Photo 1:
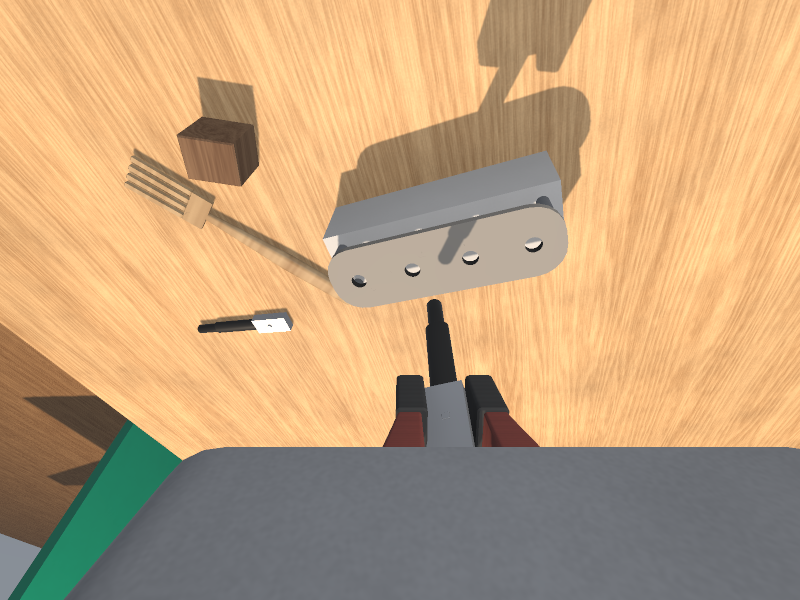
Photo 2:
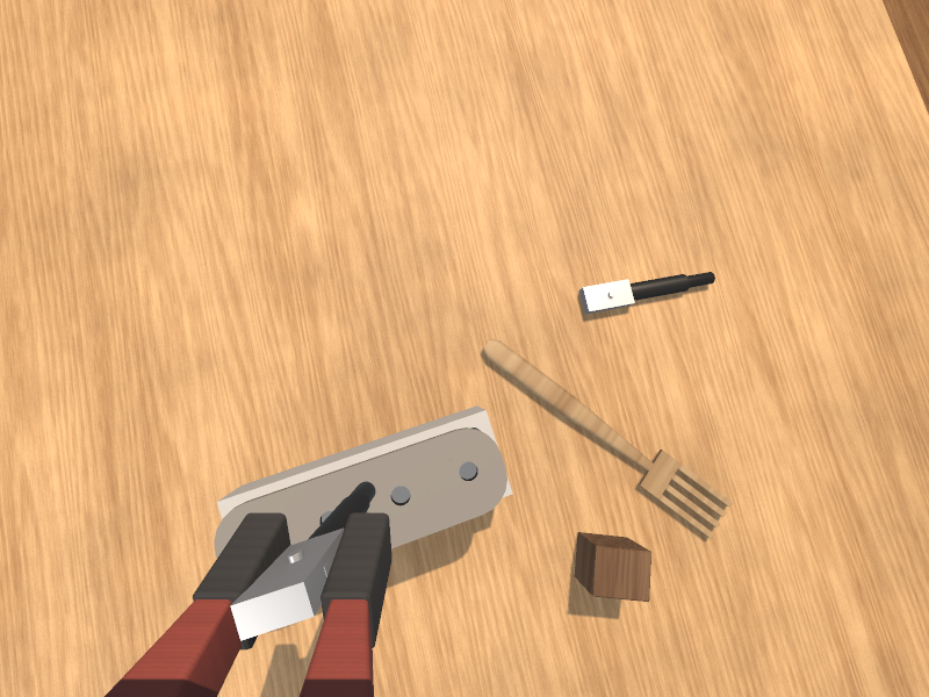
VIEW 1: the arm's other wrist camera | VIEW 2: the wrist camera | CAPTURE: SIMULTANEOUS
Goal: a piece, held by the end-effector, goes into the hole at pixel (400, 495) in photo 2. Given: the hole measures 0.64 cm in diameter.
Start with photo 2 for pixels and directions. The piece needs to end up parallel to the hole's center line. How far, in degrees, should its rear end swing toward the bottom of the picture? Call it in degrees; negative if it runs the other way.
-1
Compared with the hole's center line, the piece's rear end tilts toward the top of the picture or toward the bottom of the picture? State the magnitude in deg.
down, 1 degree
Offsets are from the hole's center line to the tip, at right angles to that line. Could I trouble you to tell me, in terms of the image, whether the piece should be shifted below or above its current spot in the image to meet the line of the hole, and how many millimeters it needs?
Below, 6 mm
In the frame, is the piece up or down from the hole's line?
It's up from the line in the frame.
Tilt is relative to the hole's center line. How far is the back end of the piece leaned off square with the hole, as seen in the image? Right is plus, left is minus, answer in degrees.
-7°
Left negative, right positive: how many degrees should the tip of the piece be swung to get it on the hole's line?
-7°
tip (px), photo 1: (434, 304)
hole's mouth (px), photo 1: (412, 270)
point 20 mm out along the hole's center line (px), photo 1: (407, 299)
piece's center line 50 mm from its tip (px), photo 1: (447, 414)
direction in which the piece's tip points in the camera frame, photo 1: [0.00, -0.59, 0.81]
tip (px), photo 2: (366, 491)
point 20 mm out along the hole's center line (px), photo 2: (399, 515)
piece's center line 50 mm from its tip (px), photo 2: (304, 569)
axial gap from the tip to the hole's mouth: 15 mm
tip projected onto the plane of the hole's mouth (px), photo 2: (370, 479)
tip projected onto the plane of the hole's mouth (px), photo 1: (435, 283)
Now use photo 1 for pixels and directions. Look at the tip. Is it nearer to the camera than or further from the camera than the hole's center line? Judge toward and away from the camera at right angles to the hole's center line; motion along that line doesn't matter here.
further
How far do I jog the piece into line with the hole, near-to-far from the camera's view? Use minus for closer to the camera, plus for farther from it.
-5 mm
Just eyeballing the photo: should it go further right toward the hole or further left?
It should go further left.
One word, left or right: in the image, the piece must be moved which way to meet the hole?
left
